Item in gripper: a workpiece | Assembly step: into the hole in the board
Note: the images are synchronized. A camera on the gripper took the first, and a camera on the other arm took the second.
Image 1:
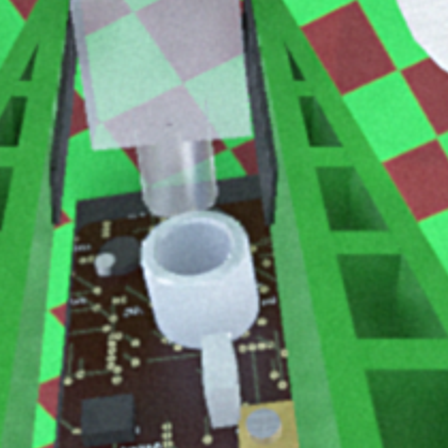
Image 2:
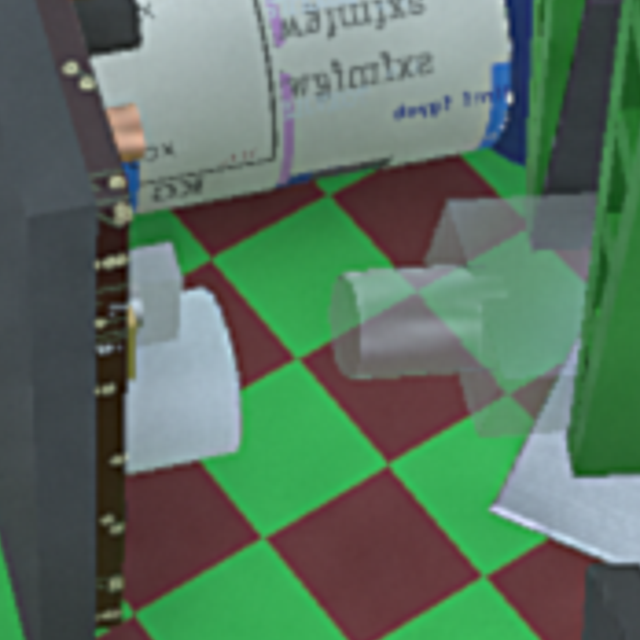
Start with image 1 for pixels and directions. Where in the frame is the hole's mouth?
(193, 245)
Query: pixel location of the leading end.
(180, 198)
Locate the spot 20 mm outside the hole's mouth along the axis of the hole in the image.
(171, 144)
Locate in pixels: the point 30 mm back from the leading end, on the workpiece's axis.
(157, 11)
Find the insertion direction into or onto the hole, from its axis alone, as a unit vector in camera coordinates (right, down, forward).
[0.18, 0.86, 0.47]
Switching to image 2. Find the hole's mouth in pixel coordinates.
(221, 369)
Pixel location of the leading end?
(345, 326)
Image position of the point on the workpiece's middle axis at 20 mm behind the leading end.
(534, 314)
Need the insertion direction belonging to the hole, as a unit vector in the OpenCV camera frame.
[-0.97, 0.19, -0.12]
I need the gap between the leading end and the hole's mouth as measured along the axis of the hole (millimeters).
12.6 mm
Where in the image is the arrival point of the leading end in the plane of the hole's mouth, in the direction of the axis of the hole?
(222, 350)
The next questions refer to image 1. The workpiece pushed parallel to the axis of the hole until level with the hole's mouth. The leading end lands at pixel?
(194, 261)
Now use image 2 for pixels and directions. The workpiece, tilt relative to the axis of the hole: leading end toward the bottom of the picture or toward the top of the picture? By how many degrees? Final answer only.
up, 7 degrees
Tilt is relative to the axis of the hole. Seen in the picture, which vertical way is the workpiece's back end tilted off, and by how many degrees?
Down, 7°
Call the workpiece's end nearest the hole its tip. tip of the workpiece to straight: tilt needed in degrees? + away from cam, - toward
+4°
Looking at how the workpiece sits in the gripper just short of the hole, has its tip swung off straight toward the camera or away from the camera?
Its tip has swung 4° toward the camera.
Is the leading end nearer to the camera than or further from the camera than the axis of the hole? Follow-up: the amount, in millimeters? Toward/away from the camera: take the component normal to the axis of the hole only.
nearer, 2.9 mm
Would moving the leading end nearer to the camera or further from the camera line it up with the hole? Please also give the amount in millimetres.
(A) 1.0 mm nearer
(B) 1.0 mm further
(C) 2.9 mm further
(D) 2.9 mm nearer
C
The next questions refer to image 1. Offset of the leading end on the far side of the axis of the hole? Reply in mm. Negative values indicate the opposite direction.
-3.4
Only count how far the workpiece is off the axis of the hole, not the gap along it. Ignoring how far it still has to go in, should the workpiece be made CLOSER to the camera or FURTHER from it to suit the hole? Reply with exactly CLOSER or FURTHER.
FURTHER
